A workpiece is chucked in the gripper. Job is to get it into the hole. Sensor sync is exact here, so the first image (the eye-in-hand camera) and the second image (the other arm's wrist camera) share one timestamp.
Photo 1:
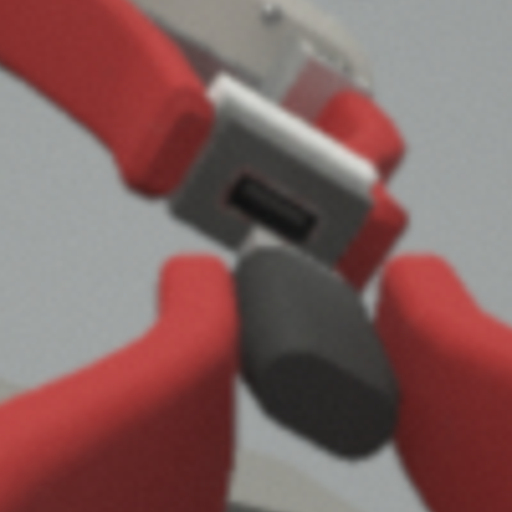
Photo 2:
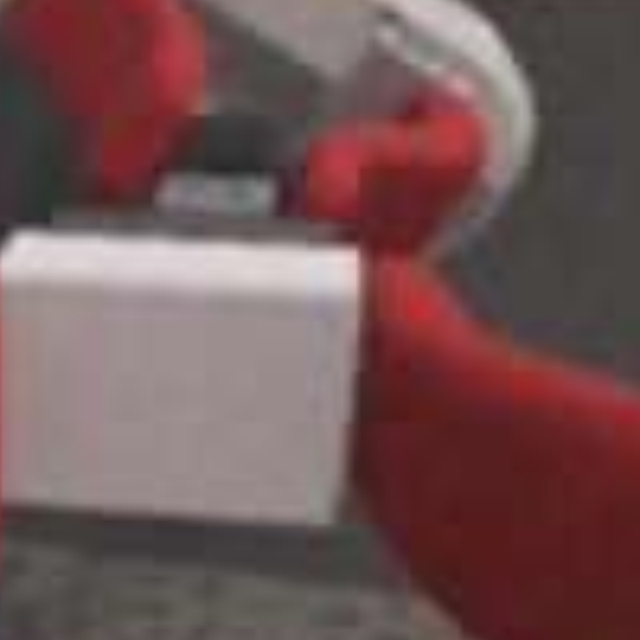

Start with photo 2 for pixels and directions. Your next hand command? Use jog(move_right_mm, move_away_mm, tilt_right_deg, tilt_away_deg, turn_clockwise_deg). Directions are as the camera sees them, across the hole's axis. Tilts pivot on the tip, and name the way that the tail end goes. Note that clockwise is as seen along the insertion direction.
jog(0.0, 0.0, 0, 0, 0)
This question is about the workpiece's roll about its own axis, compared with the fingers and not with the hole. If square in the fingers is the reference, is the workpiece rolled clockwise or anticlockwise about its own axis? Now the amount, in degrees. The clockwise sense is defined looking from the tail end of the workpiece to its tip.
Clockwise, 31°
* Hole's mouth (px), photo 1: [271, 210]
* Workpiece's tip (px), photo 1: [288, 268]
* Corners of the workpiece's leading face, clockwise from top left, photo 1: [255, 226], [342, 277], [321, 309], [234, 258]
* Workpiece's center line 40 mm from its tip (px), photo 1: [324, 398]
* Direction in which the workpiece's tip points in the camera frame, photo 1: [0.02, -0.31, 0.95]
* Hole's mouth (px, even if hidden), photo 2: [191, 305]
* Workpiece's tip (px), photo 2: [211, 225]
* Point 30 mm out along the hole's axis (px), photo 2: [212, 219]
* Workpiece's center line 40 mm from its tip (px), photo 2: [232, 144]
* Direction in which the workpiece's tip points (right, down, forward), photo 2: [-0.19, 0.31, -0.93]
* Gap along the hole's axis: 27.5 mm
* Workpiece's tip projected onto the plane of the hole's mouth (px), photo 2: [191, 305]
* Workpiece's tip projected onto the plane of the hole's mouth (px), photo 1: [272, 210]
